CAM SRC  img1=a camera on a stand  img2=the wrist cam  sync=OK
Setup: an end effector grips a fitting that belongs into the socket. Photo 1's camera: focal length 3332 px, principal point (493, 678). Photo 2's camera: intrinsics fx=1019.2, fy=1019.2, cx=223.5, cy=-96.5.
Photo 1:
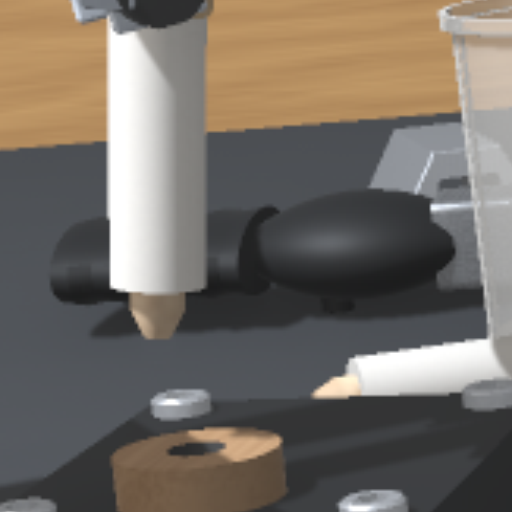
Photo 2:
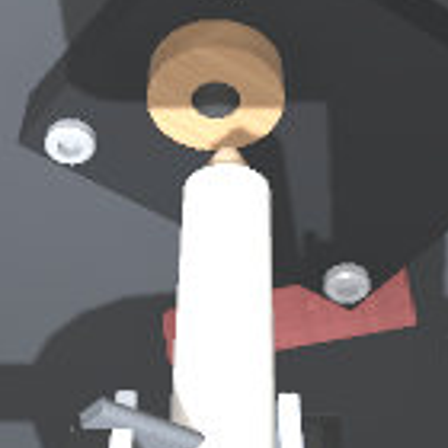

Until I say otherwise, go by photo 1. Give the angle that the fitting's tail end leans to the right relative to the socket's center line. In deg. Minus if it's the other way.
7

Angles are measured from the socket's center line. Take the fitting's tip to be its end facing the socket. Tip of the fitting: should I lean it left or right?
Right.

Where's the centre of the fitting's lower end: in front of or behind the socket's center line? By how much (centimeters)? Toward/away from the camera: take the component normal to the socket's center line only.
0.1 cm behind

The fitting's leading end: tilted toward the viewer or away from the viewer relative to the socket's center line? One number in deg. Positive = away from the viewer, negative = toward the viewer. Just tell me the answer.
-1
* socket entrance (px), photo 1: (196, 448)
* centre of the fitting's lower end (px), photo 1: (157, 337)
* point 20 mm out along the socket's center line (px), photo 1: (174, 257)
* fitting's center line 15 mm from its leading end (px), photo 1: (157, 190)
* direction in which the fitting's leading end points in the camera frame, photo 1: [-0.03, 0.96, 0.27]
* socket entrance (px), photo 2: (215, 100)
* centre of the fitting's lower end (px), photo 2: (227, 154)
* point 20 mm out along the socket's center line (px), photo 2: (213, 222)
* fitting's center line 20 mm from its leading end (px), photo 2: (224, 312)
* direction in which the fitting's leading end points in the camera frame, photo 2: [0.02, -0.61, 0.79]
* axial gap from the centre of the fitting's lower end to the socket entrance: 1.2 cm
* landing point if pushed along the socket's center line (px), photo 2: (227, 86)
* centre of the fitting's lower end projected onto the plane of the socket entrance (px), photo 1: (170, 449)

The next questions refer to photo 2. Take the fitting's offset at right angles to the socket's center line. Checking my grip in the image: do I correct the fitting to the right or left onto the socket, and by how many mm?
Left, 2 mm

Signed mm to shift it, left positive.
2 mm
